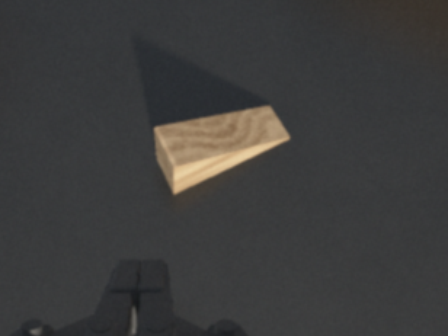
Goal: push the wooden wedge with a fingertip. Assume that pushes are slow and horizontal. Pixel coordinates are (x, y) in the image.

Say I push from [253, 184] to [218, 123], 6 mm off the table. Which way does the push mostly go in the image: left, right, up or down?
up

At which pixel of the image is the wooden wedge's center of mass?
[208, 147]

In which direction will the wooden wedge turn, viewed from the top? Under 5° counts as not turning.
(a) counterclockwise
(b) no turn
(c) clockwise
a
